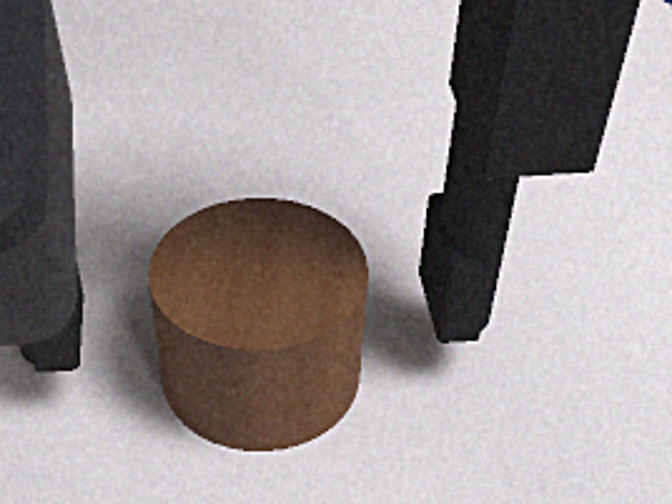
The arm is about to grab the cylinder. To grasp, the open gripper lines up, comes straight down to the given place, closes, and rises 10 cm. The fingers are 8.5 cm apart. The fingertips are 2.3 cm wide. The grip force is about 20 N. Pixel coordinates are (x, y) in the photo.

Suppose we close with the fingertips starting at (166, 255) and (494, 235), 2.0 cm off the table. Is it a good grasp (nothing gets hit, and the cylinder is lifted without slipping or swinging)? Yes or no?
No
